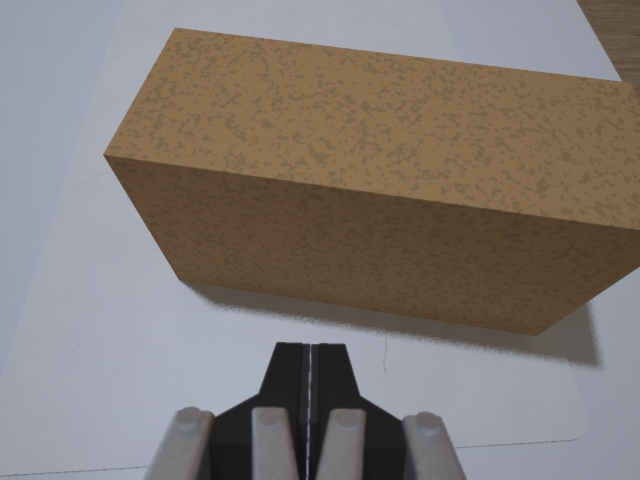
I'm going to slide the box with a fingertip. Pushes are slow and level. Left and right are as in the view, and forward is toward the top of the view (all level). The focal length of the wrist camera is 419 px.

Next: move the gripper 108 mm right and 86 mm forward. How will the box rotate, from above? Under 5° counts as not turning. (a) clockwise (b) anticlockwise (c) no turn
b

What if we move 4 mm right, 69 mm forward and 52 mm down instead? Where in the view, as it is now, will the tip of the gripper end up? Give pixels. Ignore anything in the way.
(319, 243)

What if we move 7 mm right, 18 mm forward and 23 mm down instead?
(332, 333)

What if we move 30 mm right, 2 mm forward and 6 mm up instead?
(429, 358)

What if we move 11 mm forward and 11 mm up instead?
(310, 315)

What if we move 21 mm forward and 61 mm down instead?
(309, 357)
